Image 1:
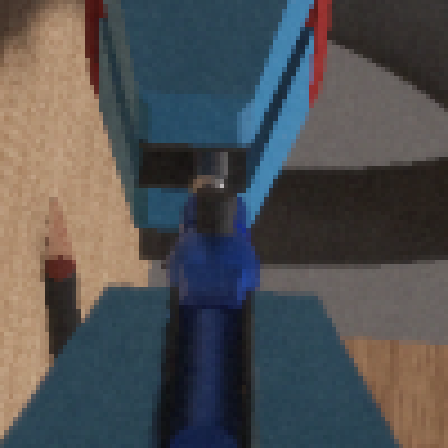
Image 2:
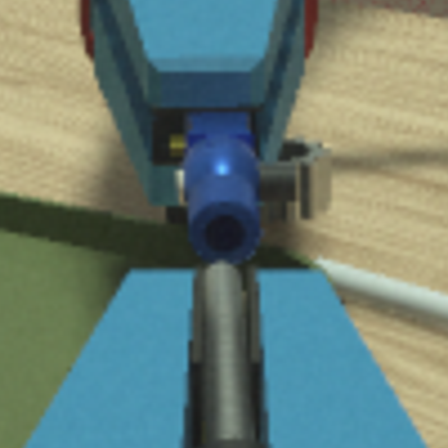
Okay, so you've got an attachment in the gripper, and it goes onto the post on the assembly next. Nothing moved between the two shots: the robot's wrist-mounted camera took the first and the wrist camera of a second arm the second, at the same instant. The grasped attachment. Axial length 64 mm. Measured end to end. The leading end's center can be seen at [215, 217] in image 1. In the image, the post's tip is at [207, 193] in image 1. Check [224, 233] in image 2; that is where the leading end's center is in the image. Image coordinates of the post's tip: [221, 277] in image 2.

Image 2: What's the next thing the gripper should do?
Shift the attachment 0.8 mm left and 1.3 mm to the far side. Then guide it straight on.
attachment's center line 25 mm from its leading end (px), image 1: [211, 294]
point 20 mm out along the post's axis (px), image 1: [204, 248]
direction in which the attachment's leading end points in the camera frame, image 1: [0.04, -0.49, 0.87]
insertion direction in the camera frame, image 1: [0.04, -0.48, 0.87]
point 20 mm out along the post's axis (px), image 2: [217, 214]
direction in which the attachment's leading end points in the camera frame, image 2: [0.03, 0.44, -0.90]
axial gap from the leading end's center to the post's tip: 10.5 mm
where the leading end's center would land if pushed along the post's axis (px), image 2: [227, 268]
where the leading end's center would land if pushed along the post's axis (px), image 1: [216, 189]
